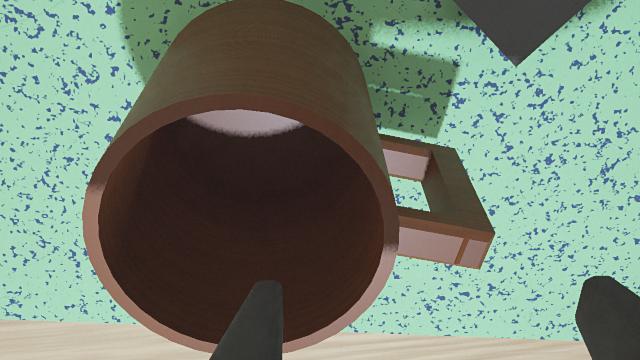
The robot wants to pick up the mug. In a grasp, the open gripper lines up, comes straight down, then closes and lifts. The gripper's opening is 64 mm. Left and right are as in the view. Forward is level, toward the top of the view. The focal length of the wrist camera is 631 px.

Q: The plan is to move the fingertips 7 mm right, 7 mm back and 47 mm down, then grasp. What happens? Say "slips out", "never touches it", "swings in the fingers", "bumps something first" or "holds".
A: holds

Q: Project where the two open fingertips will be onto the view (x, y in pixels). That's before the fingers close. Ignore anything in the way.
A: [312, 212] and [535, 209]

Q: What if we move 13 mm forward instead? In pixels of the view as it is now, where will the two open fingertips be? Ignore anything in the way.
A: [280, 255] and [591, 251]

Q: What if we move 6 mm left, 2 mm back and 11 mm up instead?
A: [251, 345] and [568, 339]
